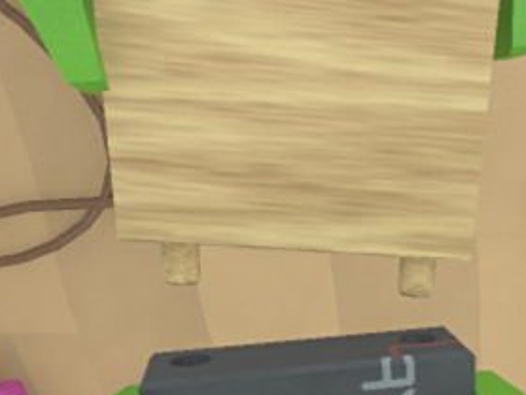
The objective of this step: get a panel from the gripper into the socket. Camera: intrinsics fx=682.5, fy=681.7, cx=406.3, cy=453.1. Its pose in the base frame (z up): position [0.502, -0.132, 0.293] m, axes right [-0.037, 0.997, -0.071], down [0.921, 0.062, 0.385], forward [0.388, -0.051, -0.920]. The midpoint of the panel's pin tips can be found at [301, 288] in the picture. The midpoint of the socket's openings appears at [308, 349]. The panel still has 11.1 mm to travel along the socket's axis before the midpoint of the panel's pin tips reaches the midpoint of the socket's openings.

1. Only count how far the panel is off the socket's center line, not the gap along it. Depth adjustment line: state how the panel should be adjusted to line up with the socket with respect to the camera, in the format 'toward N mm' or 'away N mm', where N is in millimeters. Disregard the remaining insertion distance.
toward 3 mm
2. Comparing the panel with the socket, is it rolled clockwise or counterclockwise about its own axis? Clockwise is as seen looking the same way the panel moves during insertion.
Clockwise
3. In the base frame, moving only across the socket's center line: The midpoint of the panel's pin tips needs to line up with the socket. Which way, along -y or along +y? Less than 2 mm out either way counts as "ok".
ok
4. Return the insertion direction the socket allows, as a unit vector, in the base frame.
[1.00, 0.06, -0.06]
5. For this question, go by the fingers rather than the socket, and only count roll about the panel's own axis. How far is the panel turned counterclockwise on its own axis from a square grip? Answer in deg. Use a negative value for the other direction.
-7
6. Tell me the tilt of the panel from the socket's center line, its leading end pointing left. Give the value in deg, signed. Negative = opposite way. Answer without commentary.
6
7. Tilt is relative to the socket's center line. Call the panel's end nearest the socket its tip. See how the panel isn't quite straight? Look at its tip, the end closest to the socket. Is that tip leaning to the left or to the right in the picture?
Left
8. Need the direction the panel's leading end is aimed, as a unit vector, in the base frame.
[1.00, -0.04, -0.03]
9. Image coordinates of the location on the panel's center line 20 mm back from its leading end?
[301, 175]
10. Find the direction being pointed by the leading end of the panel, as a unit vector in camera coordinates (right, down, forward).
[-0.07, 0.90, 0.42]
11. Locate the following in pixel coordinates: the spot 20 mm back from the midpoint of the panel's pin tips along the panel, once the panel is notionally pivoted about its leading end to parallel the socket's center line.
[290, 175]
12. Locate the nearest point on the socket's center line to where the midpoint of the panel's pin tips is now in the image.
[302, 291]
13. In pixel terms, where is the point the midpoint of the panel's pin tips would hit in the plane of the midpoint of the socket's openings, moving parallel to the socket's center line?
[306, 344]
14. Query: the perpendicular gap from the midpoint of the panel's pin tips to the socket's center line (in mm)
3
